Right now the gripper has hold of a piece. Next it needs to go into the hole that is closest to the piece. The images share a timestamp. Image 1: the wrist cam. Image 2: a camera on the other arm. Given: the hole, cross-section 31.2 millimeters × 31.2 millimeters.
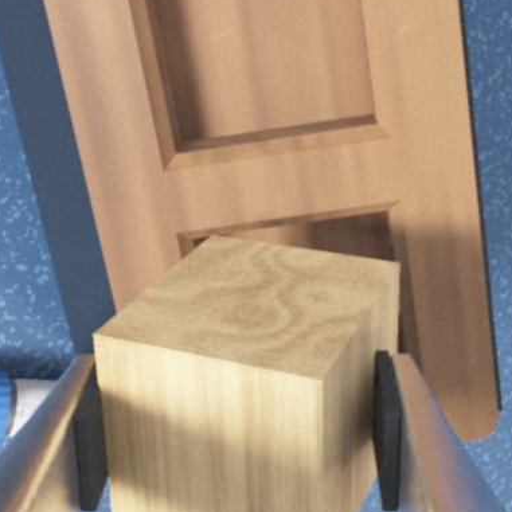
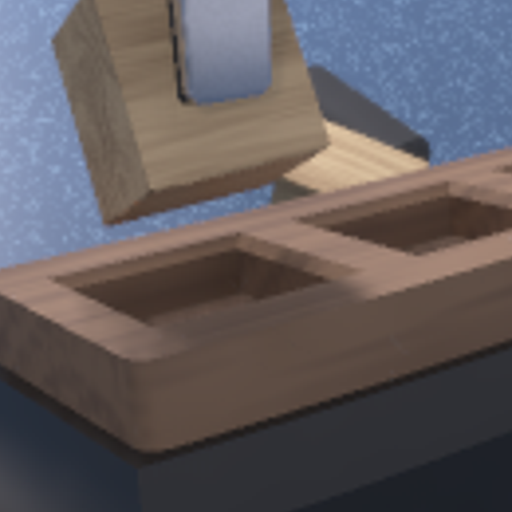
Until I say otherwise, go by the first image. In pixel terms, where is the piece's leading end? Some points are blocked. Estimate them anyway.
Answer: (304, 335)
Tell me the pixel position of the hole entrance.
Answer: (305, 319)
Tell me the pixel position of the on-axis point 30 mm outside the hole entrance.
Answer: (307, 420)
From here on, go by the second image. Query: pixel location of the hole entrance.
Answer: (201, 275)
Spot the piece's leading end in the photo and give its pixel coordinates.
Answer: (213, 189)
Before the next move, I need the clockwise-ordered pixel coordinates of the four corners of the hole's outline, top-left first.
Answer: (64, 278), (235, 236), (346, 271), (160, 321)
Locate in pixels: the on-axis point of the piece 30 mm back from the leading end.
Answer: (157, 1)
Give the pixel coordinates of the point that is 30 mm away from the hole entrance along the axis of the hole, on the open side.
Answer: (180, 77)
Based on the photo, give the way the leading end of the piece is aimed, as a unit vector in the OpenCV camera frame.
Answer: [0.27, 0.95, -0.16]
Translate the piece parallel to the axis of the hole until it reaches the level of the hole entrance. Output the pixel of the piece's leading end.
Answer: (222, 270)
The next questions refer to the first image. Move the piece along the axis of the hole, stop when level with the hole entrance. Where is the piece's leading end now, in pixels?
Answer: (303, 299)
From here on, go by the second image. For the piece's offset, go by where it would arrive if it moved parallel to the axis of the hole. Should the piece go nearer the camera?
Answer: Yes
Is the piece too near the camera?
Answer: No
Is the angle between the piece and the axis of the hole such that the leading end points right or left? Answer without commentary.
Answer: right
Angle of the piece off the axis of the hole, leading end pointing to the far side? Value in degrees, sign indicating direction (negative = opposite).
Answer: -19
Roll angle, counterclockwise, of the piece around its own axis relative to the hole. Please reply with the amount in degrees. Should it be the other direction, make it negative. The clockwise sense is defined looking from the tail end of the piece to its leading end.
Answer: -9
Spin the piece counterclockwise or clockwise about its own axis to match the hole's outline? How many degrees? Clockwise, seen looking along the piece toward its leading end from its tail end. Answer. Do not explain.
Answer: counterclockwise, 9°
